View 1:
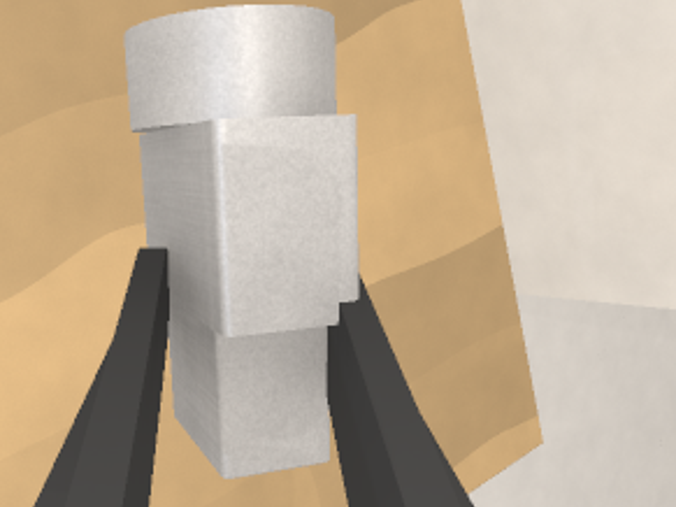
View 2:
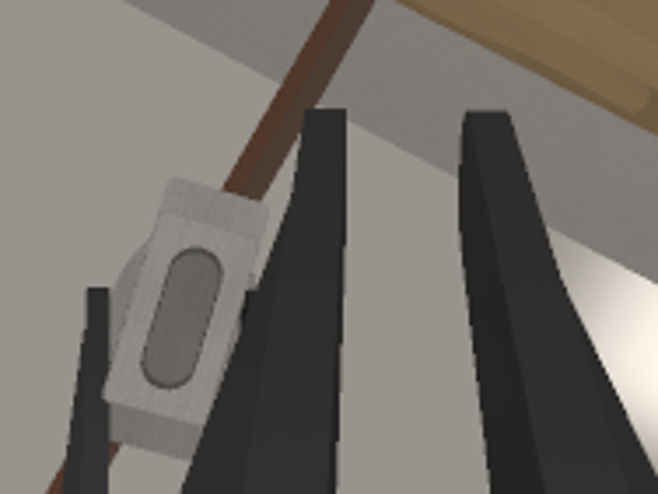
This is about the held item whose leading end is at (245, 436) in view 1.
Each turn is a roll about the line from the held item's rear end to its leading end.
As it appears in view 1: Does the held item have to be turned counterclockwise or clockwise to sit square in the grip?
clockwise
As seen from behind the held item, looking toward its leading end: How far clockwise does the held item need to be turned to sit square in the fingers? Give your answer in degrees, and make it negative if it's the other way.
16
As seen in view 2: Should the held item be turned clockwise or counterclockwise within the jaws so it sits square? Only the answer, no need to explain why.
counterclockwise
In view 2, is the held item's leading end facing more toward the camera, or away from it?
toward
